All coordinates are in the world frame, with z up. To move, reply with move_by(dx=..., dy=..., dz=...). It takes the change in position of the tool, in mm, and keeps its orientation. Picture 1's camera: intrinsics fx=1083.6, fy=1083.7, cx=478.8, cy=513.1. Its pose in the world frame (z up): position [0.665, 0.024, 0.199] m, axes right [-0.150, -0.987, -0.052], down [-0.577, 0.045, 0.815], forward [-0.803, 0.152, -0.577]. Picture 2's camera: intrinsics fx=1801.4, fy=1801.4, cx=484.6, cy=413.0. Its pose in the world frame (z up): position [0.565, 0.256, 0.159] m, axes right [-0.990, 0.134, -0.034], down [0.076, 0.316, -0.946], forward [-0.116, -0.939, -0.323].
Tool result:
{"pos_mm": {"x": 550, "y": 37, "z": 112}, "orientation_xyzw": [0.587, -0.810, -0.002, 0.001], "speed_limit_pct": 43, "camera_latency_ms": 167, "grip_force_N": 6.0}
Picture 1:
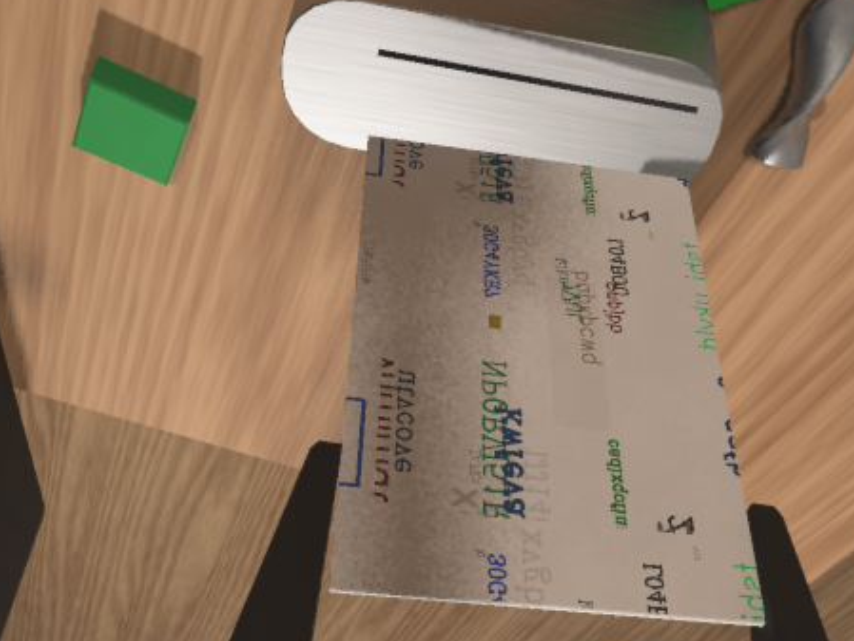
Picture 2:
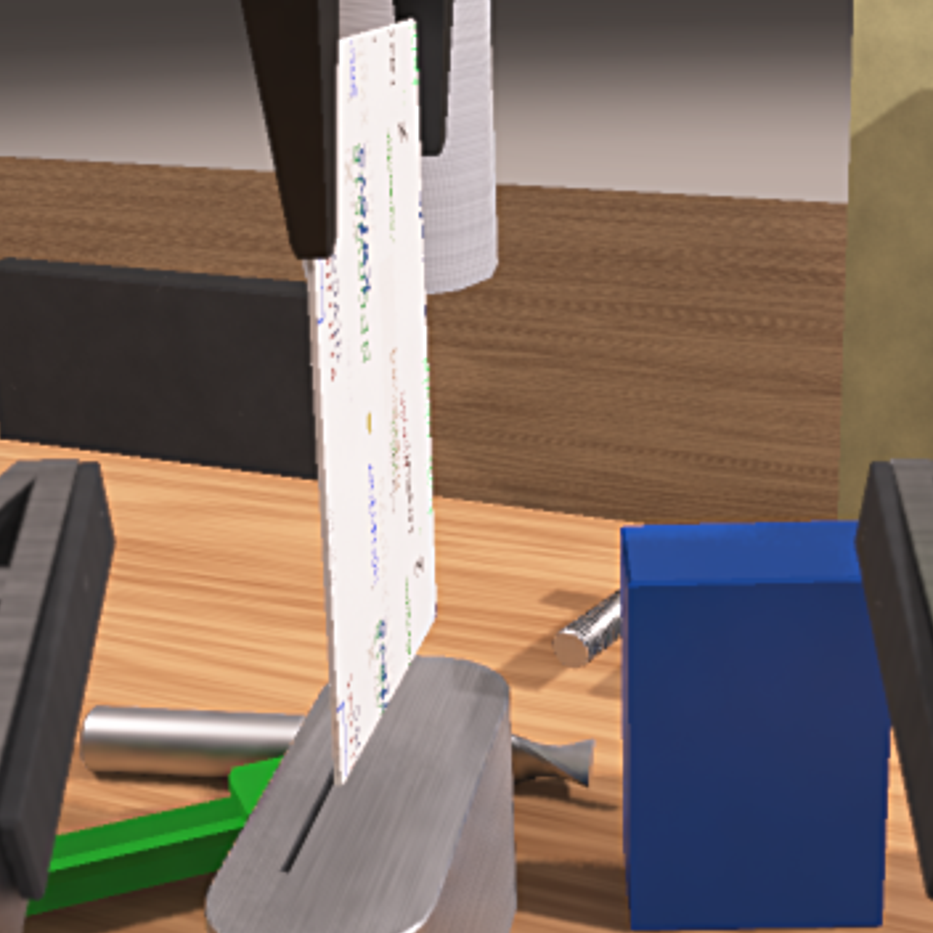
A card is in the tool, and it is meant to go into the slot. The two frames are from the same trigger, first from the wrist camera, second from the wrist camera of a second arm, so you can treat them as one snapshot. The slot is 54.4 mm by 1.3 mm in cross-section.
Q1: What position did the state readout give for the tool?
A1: {"x": 550, "y": 37, "z": 112}
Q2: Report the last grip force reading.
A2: 6.0 N
